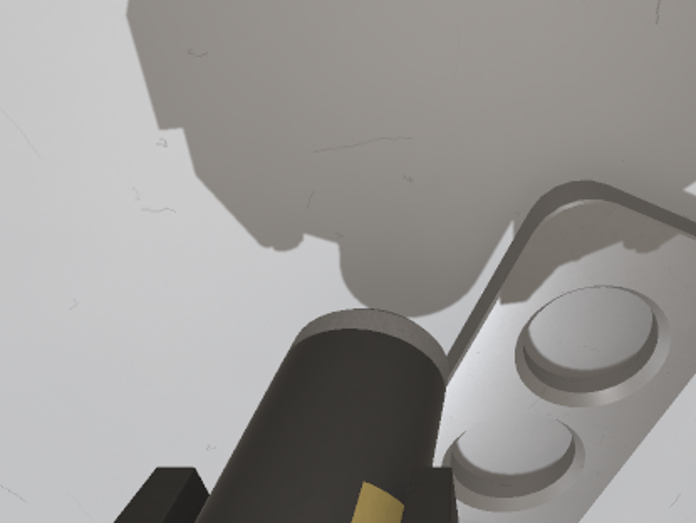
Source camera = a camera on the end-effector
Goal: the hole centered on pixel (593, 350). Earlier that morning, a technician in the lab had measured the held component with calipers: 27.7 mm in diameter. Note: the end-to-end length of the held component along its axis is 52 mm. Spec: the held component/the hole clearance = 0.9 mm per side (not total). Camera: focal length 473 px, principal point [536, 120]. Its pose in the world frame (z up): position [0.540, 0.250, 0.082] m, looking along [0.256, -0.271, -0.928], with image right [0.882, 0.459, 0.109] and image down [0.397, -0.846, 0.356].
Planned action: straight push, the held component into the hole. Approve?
No. Tilt the held component's tail end 6.2 deg right and 4.7 deg toward the camera, pivoting on its leading end. Move the held component 42.6 mm right and 9.7 mm away from the camera. Then push it straight in.
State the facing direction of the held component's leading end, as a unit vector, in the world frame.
[0.06, 0.12, -0.99]
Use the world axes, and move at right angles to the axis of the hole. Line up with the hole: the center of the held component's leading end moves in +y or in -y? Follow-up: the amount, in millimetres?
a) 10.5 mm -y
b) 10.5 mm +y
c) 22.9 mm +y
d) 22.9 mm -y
b
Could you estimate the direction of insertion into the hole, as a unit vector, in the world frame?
[0.00, 0.00, -1.00]
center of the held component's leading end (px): [374, 355]
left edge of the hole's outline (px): [524, 355]
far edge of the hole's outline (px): [590, 400]
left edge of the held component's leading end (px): [309, 354]
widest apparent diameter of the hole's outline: 140 px
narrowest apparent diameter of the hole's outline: 103 px
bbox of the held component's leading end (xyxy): [308, 308, 439, 397]
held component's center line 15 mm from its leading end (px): [344, 441]
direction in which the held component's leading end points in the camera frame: [0.00, -0.43, 0.90]
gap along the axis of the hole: 6.2 mm
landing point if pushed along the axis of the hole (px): [381, 329]
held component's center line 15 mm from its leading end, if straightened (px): [354, 435]
